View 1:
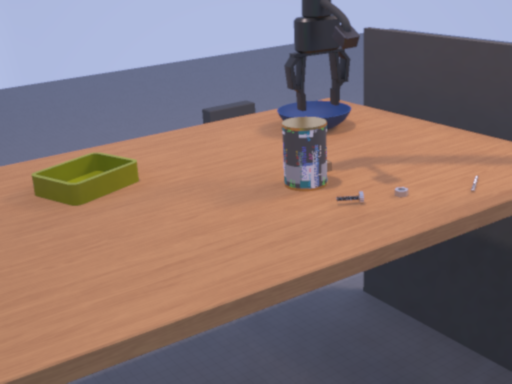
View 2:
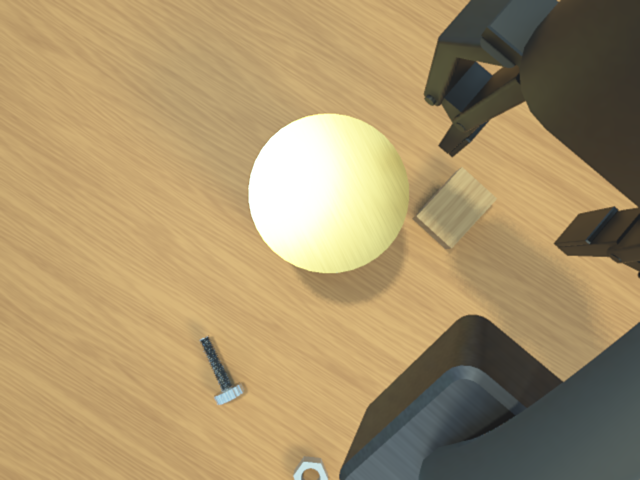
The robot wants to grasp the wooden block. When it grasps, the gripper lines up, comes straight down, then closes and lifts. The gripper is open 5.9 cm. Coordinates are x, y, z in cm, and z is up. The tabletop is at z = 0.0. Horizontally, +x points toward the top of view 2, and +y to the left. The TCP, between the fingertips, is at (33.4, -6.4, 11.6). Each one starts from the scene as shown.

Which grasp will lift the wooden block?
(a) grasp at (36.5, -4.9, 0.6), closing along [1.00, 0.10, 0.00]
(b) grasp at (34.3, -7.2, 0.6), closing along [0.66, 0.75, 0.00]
(b)

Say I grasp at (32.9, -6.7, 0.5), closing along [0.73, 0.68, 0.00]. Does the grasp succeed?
Yes

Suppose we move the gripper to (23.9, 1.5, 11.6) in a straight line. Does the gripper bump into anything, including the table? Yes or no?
No
